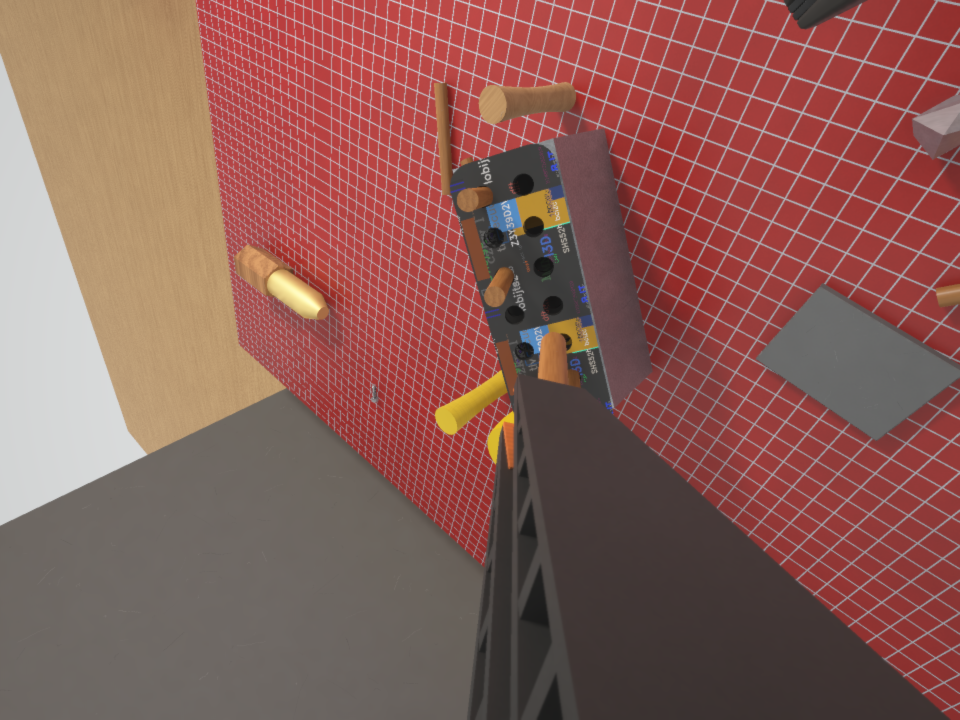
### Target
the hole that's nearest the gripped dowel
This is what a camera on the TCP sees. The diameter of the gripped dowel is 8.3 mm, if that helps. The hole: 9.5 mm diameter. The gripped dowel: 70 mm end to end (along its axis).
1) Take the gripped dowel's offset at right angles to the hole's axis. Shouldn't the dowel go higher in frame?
No
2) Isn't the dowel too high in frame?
Yes
